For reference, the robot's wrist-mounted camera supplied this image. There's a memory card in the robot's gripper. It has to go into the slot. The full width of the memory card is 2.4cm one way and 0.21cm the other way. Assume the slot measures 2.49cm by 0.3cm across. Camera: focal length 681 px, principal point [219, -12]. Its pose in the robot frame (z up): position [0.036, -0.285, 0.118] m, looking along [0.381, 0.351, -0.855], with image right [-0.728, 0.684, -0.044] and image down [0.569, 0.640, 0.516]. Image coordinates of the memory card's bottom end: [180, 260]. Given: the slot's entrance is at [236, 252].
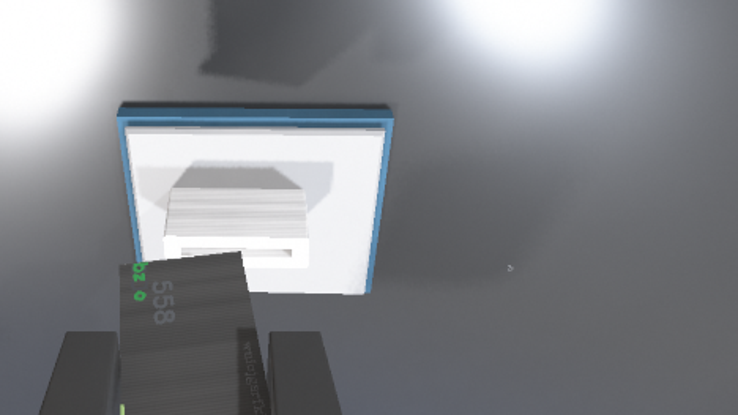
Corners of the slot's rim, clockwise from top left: [179, 246], [292, 248], [292, 257], [180, 255]
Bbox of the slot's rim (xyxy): [179, 246, 292, 257]
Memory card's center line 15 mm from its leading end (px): [188, 330]
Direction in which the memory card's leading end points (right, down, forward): [-0.13, -0.50, 0.86]
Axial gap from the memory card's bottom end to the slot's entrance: 11.9 mm
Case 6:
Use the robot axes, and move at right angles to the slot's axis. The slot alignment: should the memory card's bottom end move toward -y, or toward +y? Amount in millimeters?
16.4 mm +y
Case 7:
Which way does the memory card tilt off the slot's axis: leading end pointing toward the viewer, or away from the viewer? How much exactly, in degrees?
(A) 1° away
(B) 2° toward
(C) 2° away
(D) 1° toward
C
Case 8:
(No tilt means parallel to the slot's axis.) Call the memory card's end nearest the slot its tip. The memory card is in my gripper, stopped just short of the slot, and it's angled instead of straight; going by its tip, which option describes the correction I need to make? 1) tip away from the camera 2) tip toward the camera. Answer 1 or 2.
2
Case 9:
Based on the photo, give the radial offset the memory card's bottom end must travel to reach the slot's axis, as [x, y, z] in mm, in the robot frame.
[0.5, 16.4, 0.0]
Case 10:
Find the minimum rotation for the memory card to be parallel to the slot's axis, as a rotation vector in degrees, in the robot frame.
[6, 8, 0]
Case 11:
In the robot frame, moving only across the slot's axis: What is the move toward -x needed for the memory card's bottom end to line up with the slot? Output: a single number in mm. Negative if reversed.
-0.5
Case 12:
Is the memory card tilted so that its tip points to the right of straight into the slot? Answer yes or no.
no
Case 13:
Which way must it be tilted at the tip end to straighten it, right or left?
right
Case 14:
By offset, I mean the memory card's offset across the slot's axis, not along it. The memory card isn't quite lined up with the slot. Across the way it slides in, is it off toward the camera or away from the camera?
toward
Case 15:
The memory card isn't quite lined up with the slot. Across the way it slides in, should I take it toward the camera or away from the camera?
away
